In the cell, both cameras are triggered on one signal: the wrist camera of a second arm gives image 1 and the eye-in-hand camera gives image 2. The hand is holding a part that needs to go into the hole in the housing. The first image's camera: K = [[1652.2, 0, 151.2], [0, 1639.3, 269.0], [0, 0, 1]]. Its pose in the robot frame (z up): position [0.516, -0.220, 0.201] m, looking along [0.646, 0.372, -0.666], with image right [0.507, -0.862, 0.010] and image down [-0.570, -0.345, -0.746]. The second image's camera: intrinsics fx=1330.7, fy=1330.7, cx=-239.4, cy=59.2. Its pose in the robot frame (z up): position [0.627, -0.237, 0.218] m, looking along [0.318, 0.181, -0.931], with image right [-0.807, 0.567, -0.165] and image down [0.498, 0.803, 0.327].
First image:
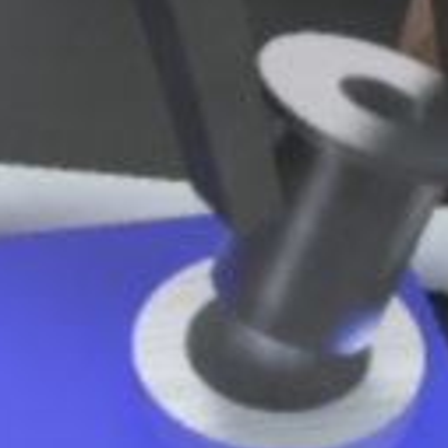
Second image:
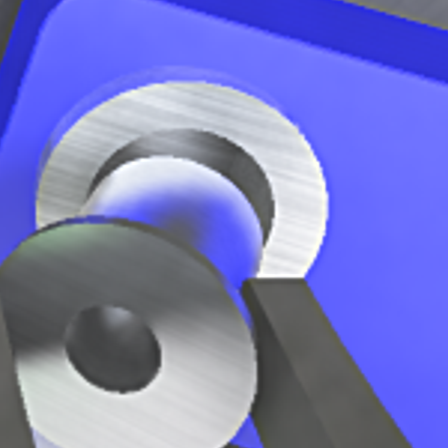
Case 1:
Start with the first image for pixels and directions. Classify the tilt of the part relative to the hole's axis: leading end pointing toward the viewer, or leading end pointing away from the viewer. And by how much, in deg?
11 degrees toward
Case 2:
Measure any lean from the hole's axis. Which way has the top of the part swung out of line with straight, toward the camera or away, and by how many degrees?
Away from the camera, 11°
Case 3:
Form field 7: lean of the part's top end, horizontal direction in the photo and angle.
Right, 16°
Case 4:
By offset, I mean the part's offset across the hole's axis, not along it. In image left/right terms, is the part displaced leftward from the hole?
No
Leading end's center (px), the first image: (294, 298)
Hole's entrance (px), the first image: (278, 344)
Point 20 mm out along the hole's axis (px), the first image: (289, 219)
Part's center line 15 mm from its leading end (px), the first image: (339, 195)
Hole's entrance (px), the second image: (178, 213)
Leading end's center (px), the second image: (171, 238)
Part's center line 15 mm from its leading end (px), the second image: (141, 293)
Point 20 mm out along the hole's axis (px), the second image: (201, 291)
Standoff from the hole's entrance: 7.0 mm
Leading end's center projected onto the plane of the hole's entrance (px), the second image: (164, 213)
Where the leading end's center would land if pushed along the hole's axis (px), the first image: (290, 340)
